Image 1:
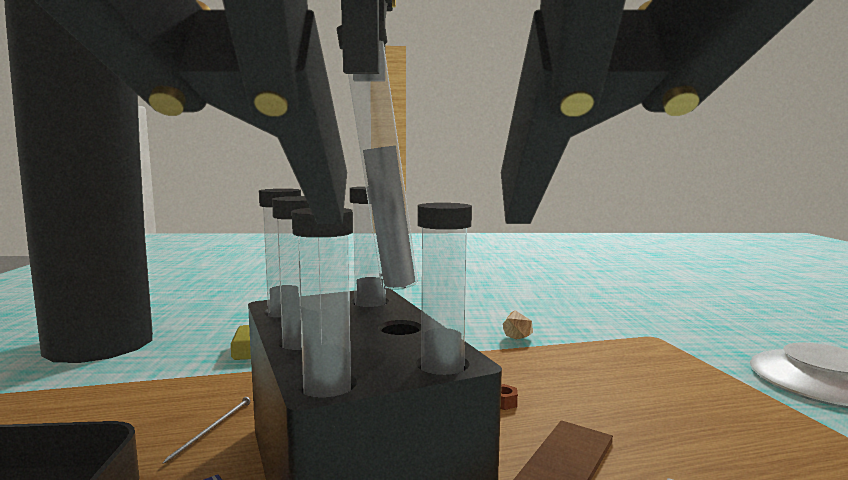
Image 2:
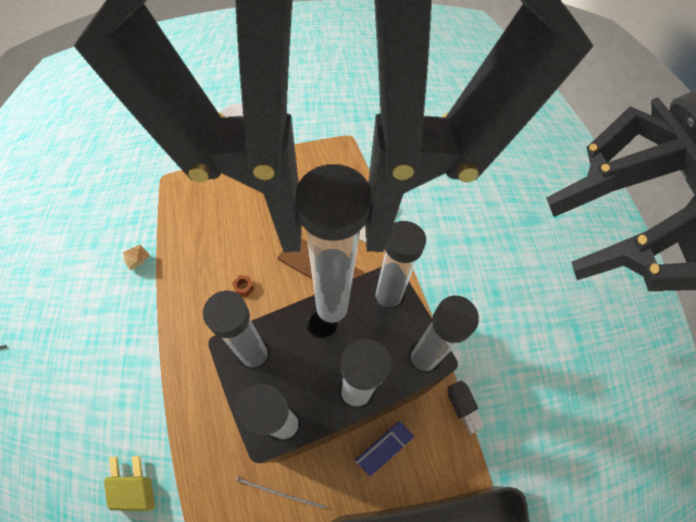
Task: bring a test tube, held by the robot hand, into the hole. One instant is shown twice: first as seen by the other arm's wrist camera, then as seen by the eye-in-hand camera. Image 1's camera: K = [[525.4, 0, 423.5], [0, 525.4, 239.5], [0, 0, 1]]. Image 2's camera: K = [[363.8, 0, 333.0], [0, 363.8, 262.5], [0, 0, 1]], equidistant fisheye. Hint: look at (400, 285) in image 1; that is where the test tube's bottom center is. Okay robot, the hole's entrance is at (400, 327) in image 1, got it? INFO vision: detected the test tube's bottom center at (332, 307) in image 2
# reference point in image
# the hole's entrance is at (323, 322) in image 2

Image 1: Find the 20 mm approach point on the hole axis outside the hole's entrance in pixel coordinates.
(400, 285)
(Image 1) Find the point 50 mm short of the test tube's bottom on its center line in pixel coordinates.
(383, 175)
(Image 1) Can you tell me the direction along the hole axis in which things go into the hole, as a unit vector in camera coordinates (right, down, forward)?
[-0.01, 0.98, 0.17]
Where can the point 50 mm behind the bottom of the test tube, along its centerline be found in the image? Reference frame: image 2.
(332, 276)
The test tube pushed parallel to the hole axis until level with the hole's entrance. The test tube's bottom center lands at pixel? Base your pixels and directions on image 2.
(332, 322)
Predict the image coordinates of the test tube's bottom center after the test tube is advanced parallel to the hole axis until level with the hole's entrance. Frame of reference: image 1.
(400, 331)
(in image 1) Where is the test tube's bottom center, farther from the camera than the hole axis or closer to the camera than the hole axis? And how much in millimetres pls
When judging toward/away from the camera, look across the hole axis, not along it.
Closer, 6 mm
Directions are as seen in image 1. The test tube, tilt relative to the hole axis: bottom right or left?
Right
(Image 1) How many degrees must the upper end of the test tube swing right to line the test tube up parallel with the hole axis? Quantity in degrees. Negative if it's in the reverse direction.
8.3
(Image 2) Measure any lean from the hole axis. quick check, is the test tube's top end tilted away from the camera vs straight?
no
